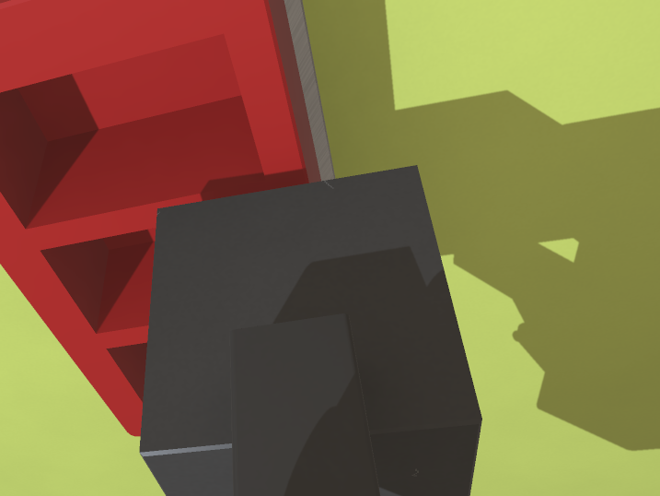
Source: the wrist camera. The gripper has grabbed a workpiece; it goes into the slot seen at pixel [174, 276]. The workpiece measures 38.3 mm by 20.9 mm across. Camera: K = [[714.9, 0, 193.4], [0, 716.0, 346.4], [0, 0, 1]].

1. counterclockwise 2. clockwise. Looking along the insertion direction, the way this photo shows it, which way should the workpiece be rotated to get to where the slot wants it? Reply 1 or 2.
1
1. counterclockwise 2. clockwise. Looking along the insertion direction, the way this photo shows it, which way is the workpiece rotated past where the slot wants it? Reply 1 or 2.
2
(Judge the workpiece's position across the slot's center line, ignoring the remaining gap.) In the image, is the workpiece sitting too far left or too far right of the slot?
Right
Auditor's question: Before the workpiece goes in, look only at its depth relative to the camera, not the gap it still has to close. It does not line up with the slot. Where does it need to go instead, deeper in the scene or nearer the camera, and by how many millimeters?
Deeper in the scene, 19.8 mm
